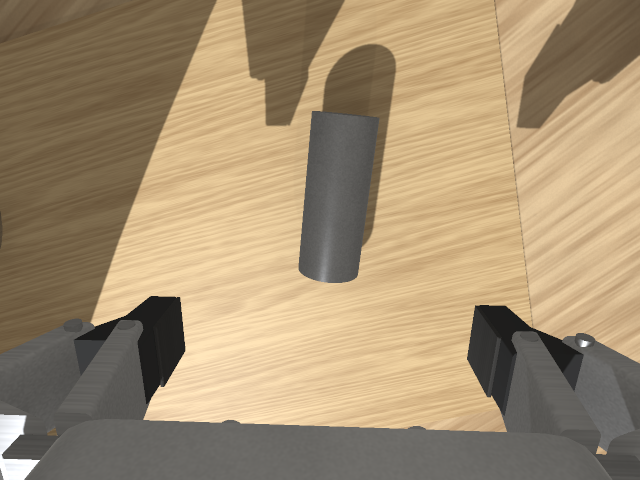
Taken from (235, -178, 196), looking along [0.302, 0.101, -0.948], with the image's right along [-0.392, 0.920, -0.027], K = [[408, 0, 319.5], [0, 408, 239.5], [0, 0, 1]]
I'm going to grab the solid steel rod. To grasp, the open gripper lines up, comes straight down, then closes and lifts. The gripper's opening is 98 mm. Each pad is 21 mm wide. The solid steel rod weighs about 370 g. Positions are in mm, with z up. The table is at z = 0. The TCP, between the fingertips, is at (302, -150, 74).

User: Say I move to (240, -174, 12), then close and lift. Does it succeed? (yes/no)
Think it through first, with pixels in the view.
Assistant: Open fingertips: (221, 115) and (447, 119)
Their height above the table: 12 mm
Way in: clear.
The fingers overlap it by 17 mm from their tips.
Width at the pads: 28 mm
Once gripped, the pads press on it head-on.
Weight: about 370 g
Center of mass: (336, 197), 32 mm horizontally from the middle of where it's gripped
The pads can hold that.
Answer: yes

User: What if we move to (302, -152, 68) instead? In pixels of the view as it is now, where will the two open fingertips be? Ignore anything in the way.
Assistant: (184, 314) and (461, 322)

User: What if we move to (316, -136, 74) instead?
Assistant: (211, 369) and (487, 377)

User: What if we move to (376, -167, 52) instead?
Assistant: (117, 418) and (337, 426)

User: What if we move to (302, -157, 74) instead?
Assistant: (164, 317) and (452, 325)

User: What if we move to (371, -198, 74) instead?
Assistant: (11, 424) and (267, 433)

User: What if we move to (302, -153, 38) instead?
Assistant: (208, 277) and (439, 283)

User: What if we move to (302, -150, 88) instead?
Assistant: (168, 346) and (485, 356)

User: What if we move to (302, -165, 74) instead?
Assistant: (141, 308) and (431, 316)
